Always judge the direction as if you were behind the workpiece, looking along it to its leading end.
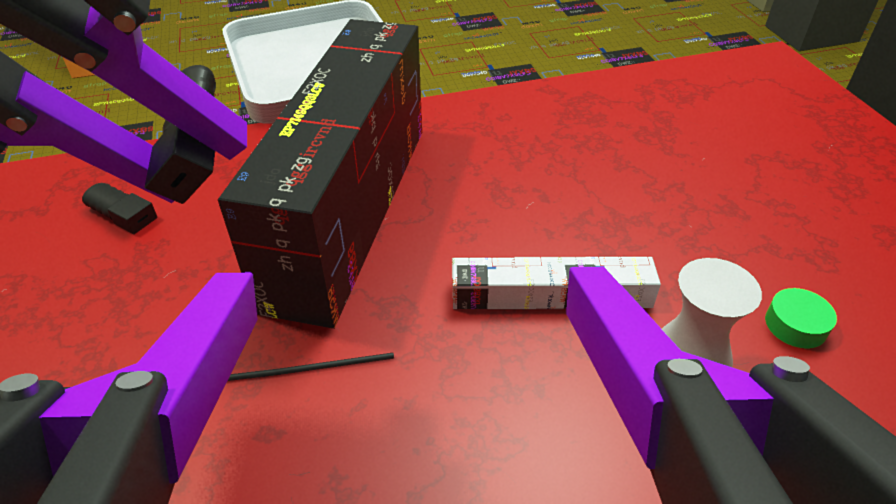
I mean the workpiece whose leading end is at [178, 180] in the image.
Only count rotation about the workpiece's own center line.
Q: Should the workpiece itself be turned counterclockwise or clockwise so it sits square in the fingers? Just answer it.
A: Counterclockwise
